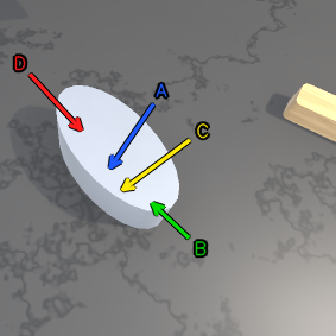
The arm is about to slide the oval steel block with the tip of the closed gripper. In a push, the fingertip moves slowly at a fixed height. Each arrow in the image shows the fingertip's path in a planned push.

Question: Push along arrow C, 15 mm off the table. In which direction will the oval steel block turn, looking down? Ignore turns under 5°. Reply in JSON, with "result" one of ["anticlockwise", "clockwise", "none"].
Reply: {"result": "clockwise"}
